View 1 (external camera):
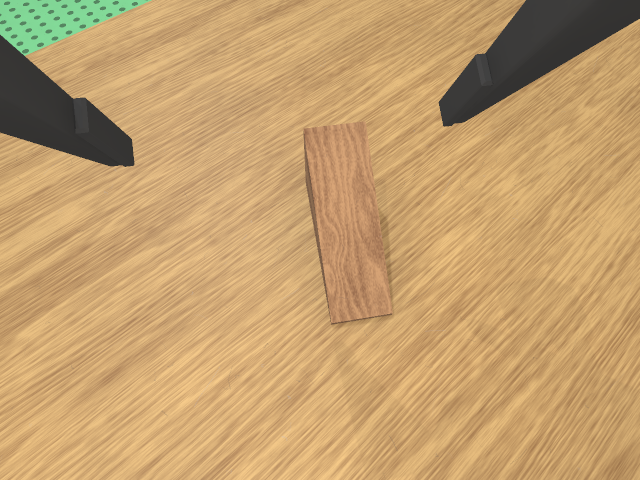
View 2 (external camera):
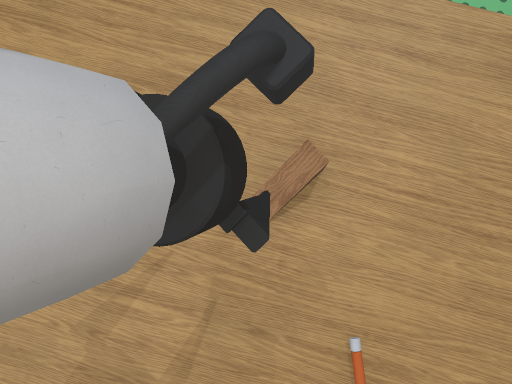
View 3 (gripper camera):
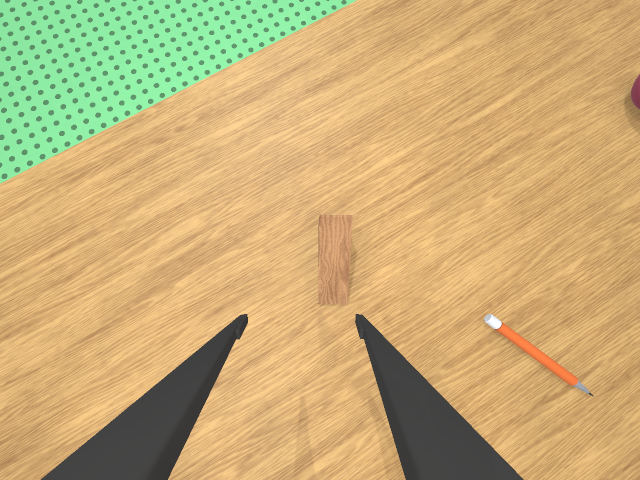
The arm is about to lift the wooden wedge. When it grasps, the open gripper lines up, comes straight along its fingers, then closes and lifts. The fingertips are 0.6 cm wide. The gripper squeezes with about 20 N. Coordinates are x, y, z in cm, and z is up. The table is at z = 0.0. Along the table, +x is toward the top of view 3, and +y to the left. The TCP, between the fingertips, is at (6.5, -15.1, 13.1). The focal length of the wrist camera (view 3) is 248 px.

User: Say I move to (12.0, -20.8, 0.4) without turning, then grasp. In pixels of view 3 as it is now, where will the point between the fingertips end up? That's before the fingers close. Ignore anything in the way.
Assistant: (359, 245)

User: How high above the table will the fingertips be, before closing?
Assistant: 0.4 cm

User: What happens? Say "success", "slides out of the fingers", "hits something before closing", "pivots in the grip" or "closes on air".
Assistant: hits something before closing
